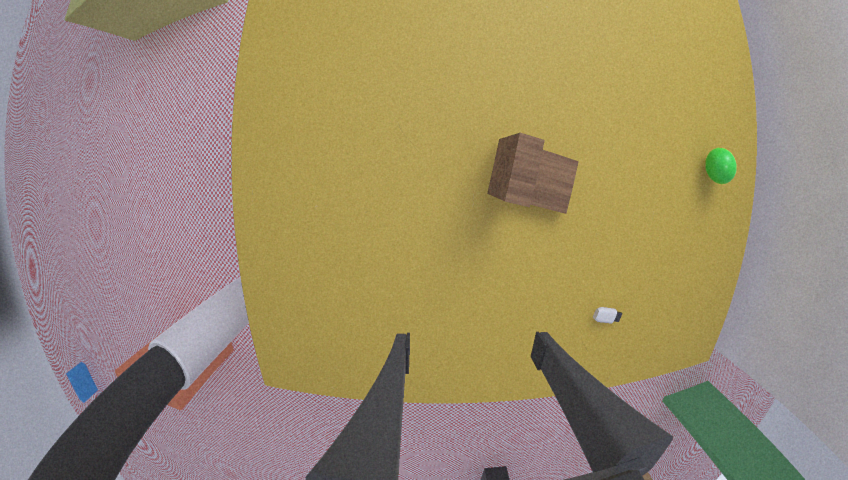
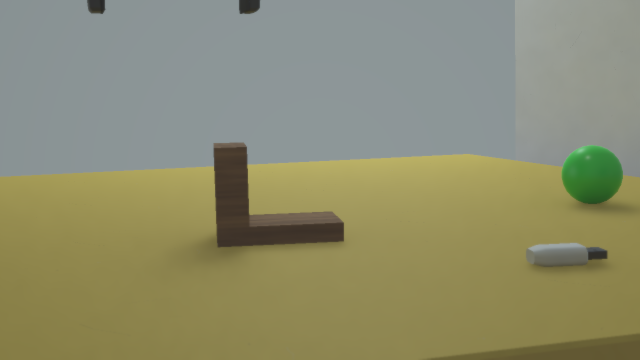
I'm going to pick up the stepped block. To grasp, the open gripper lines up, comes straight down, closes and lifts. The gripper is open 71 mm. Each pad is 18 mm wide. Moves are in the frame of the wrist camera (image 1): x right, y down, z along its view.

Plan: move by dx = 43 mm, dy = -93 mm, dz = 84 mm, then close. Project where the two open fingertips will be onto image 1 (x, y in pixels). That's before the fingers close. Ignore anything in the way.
[467, 197] and [547, 202]

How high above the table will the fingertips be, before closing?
34 mm

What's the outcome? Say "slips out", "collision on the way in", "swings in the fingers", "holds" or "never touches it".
holds
